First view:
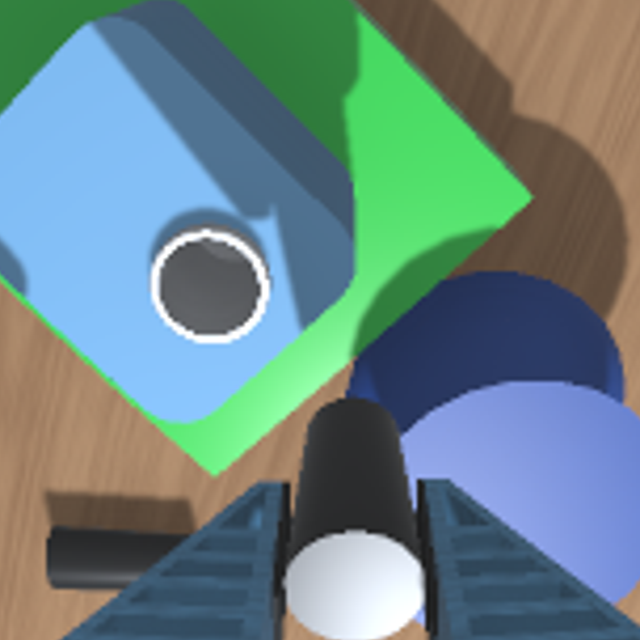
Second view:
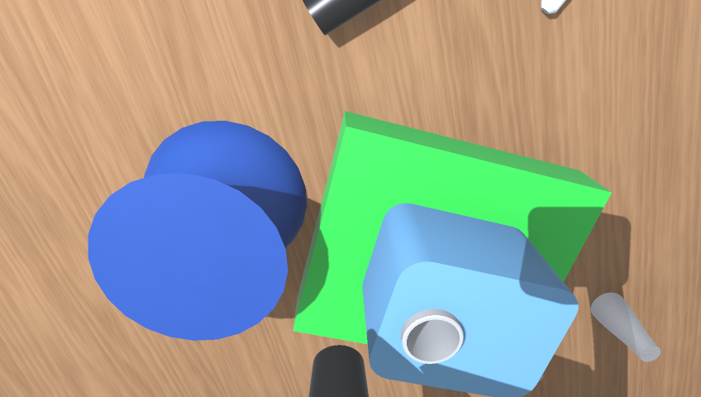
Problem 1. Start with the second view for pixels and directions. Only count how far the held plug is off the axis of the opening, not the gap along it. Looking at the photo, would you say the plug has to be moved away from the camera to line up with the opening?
Yes

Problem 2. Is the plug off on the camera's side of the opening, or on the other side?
the camera's side

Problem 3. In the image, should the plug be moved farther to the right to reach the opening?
Yes

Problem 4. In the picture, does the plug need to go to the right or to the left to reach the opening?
It needs to go to the right.

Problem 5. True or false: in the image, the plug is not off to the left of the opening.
False
